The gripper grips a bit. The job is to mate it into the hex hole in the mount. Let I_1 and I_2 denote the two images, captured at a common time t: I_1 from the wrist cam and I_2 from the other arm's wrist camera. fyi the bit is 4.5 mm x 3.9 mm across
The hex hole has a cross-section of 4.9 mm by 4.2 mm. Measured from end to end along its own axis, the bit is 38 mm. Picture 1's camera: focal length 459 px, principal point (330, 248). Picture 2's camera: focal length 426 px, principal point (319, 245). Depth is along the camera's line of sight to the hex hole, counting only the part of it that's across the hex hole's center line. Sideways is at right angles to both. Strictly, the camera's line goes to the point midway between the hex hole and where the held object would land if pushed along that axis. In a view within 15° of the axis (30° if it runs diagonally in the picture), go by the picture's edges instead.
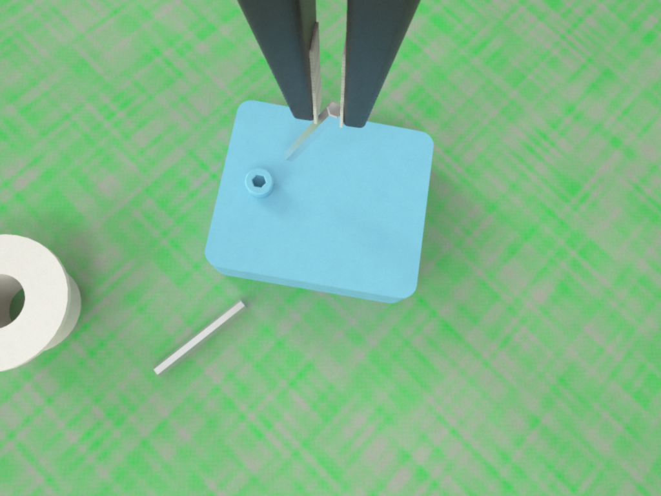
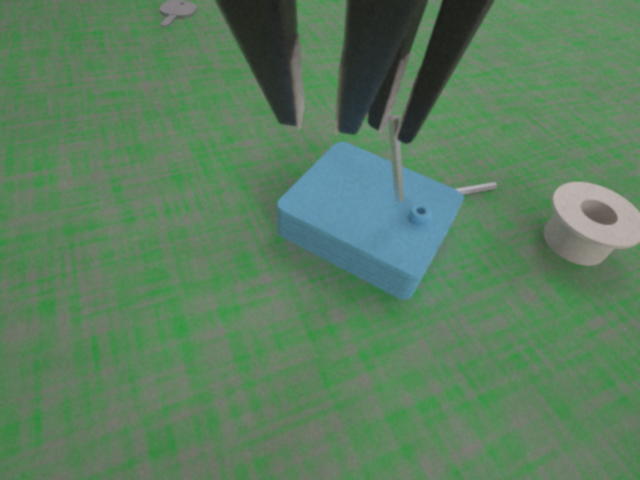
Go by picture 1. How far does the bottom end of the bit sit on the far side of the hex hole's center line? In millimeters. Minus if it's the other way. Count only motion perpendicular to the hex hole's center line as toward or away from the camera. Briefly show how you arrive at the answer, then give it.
Picture 1: tip at (290, 155), hex hole at (259, 180)
Picture 2: tip at (399, 199), hex hole at (421, 210)
Let g be the gap along the axis, d the offset away from picture 1's camera, and s the offset to the right in picture 1
s ≈ 11.1 mm
In picture 1 it looks 6.0 mm out along the axis: 0.36 g + 0.93 d - 0.09 s = 6.0
In picture 2 it looks 1.3 mm out along the axis: 0.74 g - 0.66 d - 0.11 s = 1.3
Solving: g = 7.5 mm, d = 4.6 mm
So: 4.6

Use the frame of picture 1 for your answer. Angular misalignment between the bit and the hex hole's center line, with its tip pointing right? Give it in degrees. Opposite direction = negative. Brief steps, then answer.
Tip at (290, 155)
30 mm back along its center line: (323, 120)
If it were straight, that would be at (288, 108)
The difference has a component of 33.7 px right
At about 3.79 px/mm, that's 33.7 / 3.79 = 8.9 mm
Its tail end leans asin(8.9 / 30) = 17° that way, so its tip points left
So: -17

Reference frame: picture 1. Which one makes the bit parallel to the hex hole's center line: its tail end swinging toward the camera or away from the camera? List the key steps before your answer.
Tip at (290, 155)
30 mm back along its center line: (323, 120)
If it were straight, that would be at (288, 108)
The difference has a component of 13.2 px toward the camera
At about 3.49 px/mm, that's 13.2 / 3.49 = 3.8 mm
Its tail end leans asin(3.8 / 30) = 7° that way, so its tip points away from the camera
So: Away

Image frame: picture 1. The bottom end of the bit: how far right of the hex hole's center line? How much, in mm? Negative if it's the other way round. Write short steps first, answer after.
Tip at (290, 155), hex hole at (259, 180)
Gap along the axis ≈ 7.5 mm
Pushed straight in, it lands at (290, 164)
Its miss has a component of 33.1 px right
Scale that way ≈ 2.97 px/mm
Offset = 33.1 / 2.97 = 11.1 mm
So: 11.1
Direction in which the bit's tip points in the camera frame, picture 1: [-0.38, 0.12, 0.92]
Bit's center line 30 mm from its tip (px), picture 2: (394, 135)
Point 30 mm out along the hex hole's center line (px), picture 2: (441, 157)
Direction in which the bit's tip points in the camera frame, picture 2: [0.18, 0.77, 0.62]
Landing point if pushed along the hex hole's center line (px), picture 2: (395, 211)

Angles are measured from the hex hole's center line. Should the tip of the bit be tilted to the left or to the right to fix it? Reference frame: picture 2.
The tip should be tilted to the left.

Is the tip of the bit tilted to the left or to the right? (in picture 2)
The tip is tilted to the right.
